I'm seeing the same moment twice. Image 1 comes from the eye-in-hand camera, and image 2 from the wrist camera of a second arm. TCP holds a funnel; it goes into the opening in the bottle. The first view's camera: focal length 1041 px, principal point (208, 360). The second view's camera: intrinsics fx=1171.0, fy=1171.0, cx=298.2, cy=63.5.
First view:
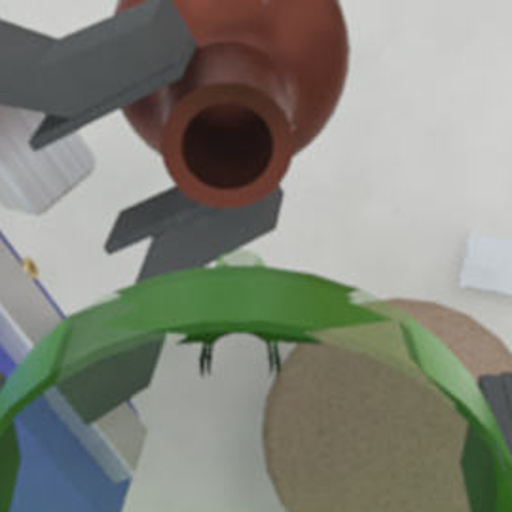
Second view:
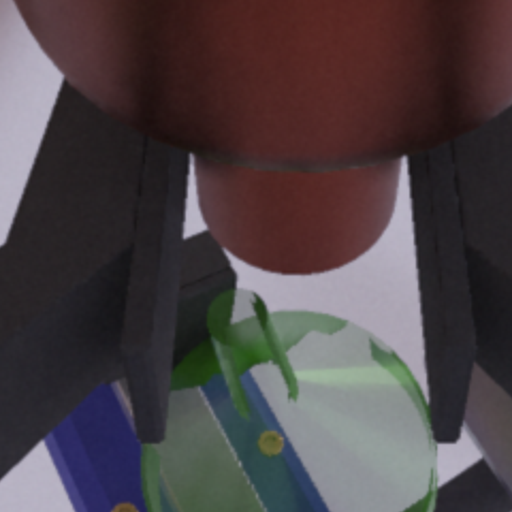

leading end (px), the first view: (240, 274)
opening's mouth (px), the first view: (227, 147)
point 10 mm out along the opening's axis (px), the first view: (227, 175)
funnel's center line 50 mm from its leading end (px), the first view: (239, 489)
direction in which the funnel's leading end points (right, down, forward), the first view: [0.03, -0.46, 0.89]
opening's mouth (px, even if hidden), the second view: (296, 185)
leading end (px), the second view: (237, 317)
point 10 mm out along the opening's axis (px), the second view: (296, 234)
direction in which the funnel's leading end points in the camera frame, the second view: [-0.10, -0.56, -0.82]
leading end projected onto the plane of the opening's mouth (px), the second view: (229, 199)
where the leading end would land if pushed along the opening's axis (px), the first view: (239, 188)
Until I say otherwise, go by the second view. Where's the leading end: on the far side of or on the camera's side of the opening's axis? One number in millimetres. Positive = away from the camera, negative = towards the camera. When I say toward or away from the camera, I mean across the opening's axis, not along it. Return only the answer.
-1.4
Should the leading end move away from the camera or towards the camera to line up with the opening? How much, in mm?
away, 1.4 mm
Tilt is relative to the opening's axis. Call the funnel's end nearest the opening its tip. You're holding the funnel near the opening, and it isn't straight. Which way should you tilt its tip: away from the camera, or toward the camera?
away
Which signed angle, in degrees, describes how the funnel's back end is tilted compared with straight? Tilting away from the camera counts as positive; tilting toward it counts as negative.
+3°
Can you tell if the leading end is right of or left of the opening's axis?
left
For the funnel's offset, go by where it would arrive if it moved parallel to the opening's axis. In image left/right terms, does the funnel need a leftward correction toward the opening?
No
